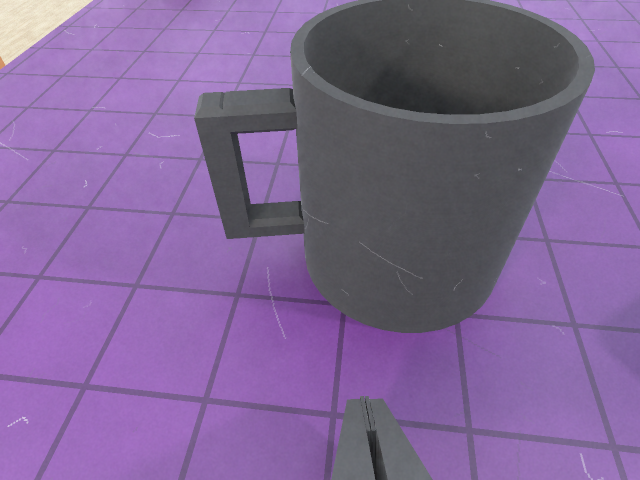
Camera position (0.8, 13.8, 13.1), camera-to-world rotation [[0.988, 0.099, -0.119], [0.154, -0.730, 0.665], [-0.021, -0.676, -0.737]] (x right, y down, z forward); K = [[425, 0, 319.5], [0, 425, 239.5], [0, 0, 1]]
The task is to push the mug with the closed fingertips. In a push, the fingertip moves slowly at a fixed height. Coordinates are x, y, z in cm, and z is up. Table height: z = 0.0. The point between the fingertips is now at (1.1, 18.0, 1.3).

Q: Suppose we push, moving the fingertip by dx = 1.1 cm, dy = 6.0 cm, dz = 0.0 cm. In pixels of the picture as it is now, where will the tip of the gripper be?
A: (408, 259)

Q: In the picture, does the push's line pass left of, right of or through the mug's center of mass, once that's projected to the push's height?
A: Right of it

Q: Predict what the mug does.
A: It slides, and turns counterclockwise by about 15° (seen from above).
